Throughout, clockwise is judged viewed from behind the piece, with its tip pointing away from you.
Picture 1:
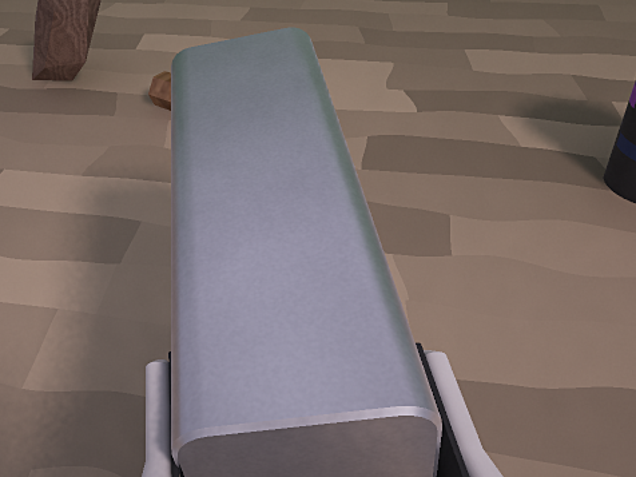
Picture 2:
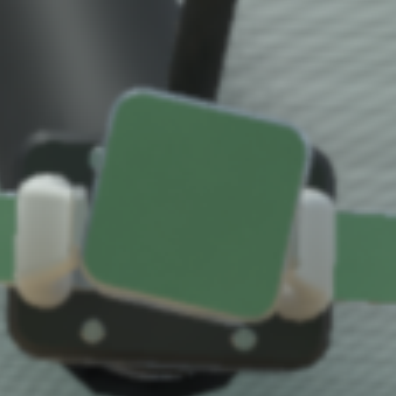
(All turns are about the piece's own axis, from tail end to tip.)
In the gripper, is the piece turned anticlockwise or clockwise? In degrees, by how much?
10 degrees anticlockwise

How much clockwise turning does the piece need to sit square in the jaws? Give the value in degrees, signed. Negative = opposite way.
10
